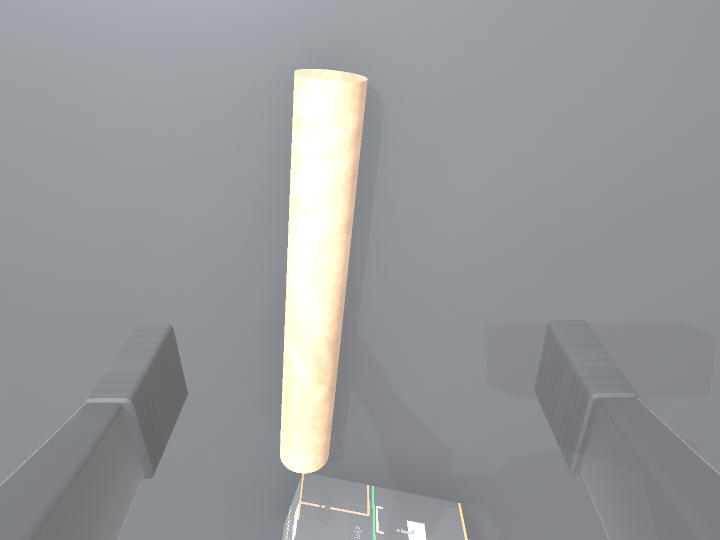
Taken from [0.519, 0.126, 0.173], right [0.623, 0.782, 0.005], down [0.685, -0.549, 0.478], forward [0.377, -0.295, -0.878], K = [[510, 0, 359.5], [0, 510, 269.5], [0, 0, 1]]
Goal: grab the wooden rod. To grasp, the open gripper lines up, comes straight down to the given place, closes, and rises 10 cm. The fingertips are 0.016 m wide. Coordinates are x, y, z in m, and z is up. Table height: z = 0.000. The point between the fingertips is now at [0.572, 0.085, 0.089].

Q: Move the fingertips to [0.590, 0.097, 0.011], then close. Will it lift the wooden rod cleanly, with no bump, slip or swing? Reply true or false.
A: false
